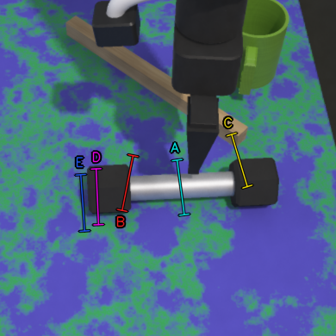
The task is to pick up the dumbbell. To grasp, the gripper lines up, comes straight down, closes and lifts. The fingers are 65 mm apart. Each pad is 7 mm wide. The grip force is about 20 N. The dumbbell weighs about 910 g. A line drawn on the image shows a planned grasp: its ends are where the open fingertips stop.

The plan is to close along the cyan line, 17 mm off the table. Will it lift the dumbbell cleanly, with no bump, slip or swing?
Yes
